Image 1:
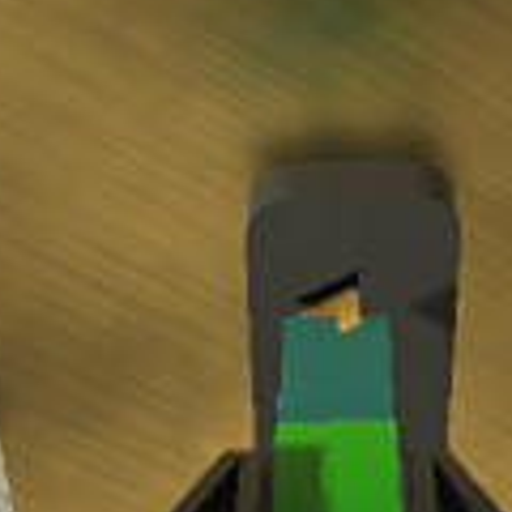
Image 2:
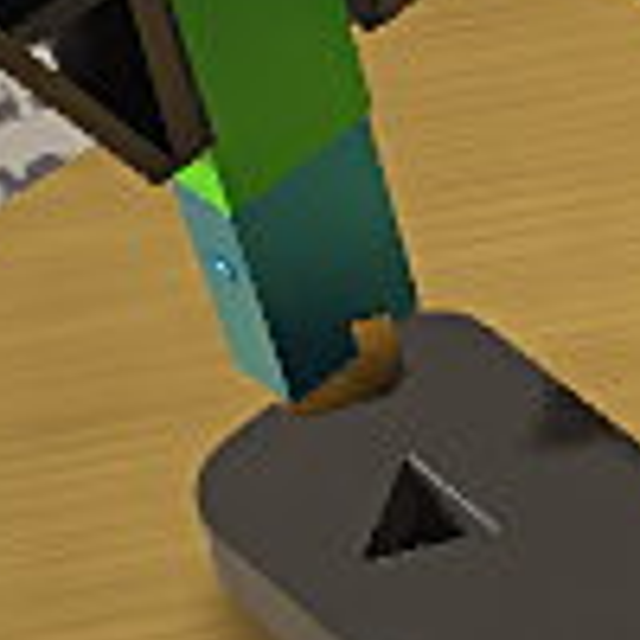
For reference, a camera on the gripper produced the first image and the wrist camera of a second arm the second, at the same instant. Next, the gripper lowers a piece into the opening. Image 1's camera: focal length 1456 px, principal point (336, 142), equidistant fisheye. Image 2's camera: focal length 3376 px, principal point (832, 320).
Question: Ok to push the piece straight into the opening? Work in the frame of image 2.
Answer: No. Swing the piece's tail end 3 deg right and 2 deg closer to the camera, pivoting on its tip. Move the piece 0.3 cm right and 0.5 cm closer to the camera. Then push it straight in.
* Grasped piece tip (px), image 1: (336, 310)
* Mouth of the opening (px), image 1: (337, 300)
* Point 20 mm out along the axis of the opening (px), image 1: (343, 411)
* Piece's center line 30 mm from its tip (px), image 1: (336, 486)
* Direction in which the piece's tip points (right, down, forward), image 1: [0.00, -0.48, 0.88]
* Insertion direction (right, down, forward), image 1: [-0.03, -0.53, 0.85]
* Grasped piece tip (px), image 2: (344, 388)
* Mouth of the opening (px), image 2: (422, 514)
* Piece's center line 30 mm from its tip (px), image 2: (246, 70)
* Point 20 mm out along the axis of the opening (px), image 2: (385, 327)
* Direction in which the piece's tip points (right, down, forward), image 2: [0.09, 0.66, 0.74]
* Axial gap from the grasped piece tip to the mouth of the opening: 0.9 cm
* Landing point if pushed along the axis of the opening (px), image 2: (362, 472)
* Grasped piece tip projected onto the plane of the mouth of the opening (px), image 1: (334, 261)
